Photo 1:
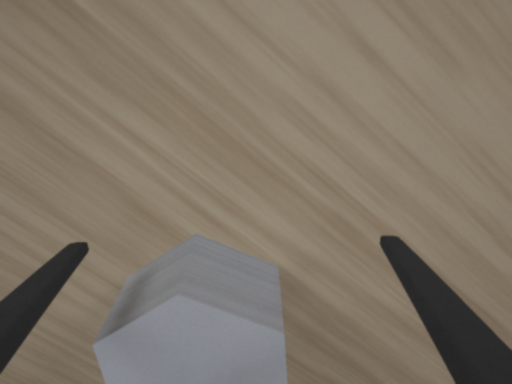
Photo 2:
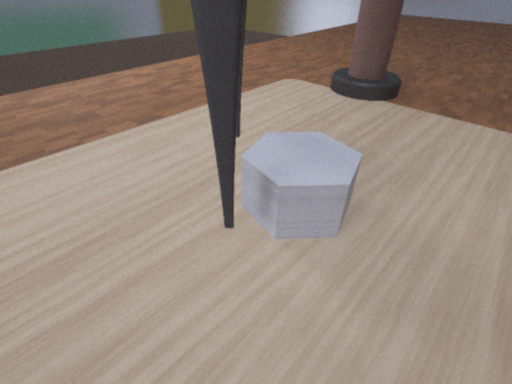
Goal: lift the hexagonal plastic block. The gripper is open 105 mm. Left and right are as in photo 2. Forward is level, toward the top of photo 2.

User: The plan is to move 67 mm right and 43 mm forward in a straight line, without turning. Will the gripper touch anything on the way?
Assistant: Yes.
